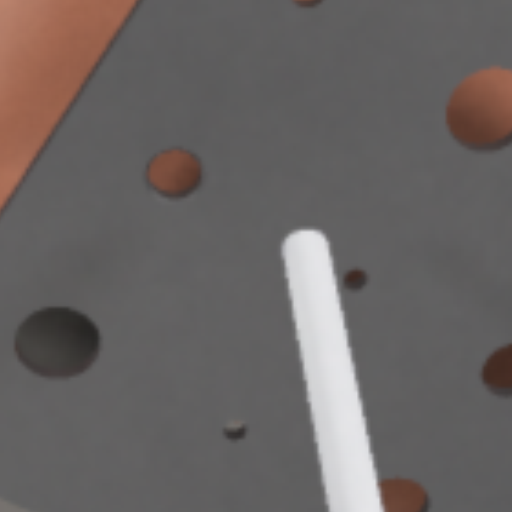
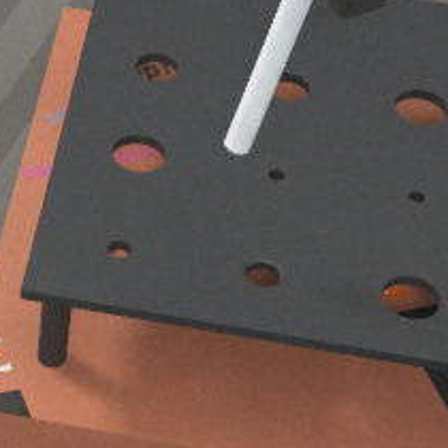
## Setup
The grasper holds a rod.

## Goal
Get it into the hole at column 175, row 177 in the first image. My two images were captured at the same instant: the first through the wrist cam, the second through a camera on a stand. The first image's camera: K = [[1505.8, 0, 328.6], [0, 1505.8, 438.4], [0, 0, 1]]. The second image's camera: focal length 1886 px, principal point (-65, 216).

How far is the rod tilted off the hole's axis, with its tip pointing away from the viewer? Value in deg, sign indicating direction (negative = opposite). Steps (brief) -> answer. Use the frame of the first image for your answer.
If it were straight, the rod would be seen about 30° from end-on
It's seen about 42° from end-on
Its back end leans 42 - 30 = 12° away from the viewer, so its tip points toward the viewer
=> -12

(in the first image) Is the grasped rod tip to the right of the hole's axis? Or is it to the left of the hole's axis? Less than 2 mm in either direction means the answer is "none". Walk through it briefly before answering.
Tip at (304, 243), hole at (175, 177)
Gap along the axis ≈ 19.2 mm
Pushed straight in, it lands at (278, 155)
Its miss has a component of 105.2 px to the right
Scale that way ≈ 9.56 px/mm
Offset = 105.2 / 9.56 = 11.0 mm
=> Right

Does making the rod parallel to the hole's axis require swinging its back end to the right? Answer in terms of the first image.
Yes
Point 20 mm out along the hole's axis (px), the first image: (191, 272)
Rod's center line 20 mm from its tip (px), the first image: (333, 397)
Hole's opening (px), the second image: (263, 272)
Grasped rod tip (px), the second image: (236, 148)
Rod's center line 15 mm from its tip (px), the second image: (266, 74)
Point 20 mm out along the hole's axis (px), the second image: (281, 184)
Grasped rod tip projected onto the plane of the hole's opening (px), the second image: (221, 232)
